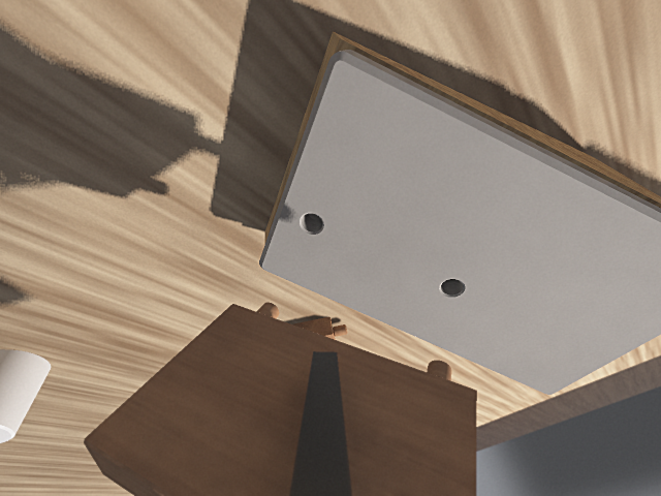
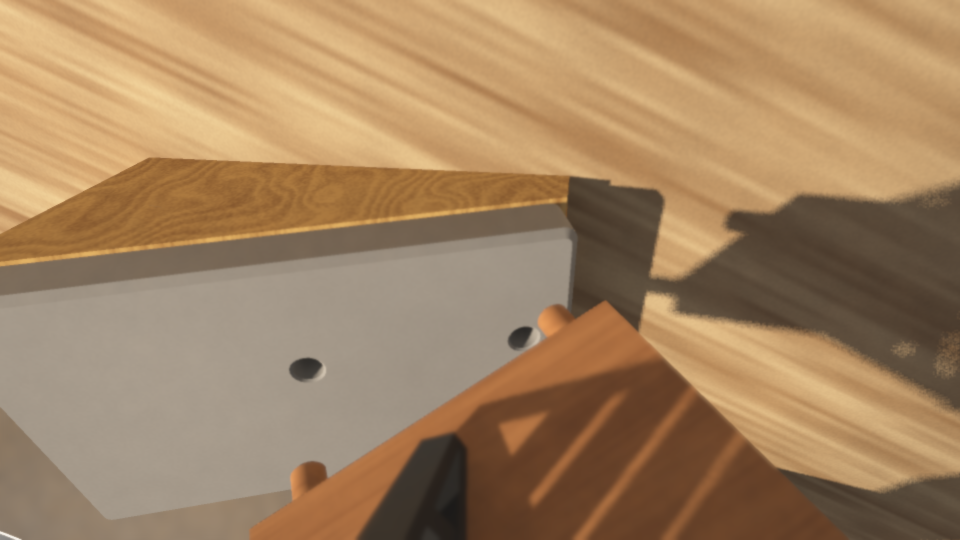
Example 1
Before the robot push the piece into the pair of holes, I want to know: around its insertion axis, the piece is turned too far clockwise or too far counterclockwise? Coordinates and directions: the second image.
Too far counterclockwise
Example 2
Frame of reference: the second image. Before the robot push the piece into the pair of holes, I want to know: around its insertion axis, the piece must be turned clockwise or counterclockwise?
Clockwise
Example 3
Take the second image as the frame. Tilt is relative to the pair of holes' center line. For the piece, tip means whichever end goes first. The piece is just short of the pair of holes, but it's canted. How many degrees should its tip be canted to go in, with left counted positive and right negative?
-13°
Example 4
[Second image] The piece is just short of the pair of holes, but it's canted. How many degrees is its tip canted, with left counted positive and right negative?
+13°
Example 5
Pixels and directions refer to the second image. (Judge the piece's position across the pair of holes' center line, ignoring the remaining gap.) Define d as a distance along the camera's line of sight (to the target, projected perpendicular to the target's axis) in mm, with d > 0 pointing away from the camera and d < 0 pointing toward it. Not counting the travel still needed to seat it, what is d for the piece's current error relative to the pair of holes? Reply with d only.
-12.2
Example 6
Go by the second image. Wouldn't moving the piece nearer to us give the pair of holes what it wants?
No
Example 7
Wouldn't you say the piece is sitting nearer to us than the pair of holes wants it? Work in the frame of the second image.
Yes
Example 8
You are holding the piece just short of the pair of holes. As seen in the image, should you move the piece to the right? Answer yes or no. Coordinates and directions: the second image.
No
